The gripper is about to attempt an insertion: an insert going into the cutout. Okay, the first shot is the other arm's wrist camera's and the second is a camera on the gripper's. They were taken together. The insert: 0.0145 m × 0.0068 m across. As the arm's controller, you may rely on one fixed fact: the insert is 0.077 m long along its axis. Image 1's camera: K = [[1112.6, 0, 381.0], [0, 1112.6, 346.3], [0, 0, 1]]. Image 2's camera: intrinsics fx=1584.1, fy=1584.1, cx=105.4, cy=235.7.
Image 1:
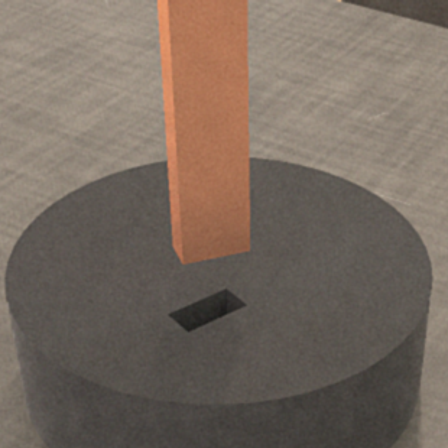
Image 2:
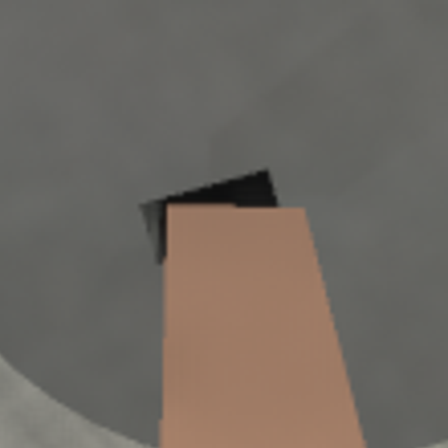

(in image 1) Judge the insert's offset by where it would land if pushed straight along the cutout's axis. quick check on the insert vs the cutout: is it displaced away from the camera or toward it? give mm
away from the camera, 2.7 mm
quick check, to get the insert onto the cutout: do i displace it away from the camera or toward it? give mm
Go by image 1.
toward the camera, 2.7 mm
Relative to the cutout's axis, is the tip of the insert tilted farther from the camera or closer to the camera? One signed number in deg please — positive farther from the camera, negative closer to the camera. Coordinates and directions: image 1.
0
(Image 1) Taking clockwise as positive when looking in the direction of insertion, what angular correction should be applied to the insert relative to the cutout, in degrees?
-17°
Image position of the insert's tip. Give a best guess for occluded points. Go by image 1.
(211, 248)
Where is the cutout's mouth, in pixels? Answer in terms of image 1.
(207, 309)
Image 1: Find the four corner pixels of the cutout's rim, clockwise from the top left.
(167, 314), (226, 288), (247, 305), (188, 332)
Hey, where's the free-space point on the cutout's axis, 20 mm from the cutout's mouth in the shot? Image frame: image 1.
(204, 232)
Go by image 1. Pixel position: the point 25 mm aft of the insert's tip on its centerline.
(207, 142)
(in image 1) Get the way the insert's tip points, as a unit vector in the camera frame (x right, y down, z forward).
[-0.07, 0.77, 0.63]
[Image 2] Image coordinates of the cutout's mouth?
(212, 217)
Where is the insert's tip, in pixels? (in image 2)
(234, 237)
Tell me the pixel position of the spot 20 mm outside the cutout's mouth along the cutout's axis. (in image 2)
(216, 274)
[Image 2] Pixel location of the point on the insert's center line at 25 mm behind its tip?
(243, 321)
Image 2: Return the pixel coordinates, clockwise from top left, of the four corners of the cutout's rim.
(139, 204), (268, 168), (285, 230), (157, 264)
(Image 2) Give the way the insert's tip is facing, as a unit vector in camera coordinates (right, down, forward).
[0.04, -0.31, 0.95]
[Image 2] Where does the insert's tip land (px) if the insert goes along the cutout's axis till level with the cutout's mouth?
(230, 199)
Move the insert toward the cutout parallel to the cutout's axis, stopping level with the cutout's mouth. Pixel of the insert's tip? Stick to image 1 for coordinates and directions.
(213, 302)
